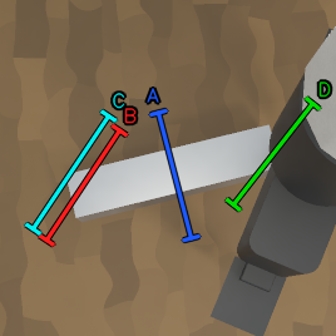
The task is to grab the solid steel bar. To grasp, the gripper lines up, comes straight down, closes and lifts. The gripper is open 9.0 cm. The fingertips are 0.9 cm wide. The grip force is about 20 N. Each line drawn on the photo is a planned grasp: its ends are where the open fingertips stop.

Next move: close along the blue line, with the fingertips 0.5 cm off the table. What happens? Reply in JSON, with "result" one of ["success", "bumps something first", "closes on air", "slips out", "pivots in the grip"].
{"result": "success"}
